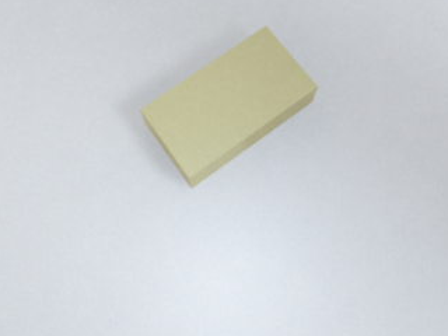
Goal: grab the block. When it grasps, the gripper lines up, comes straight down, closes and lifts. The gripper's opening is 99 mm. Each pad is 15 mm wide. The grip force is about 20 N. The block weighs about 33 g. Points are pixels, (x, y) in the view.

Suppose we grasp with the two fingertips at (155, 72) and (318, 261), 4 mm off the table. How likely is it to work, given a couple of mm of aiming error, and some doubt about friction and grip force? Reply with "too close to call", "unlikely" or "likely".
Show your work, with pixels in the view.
Way in: clear.
The fingers overlap it by 14 mm from their tips.
Width at the pads: 34 mm
Once gripped, the pads press on it about 5° from head-on.
Weight: about 33 g
Center of mass: (229, 105), 13 mm horizontally from the middle of where it's gripped
The pads can hold that.
Answer: likely
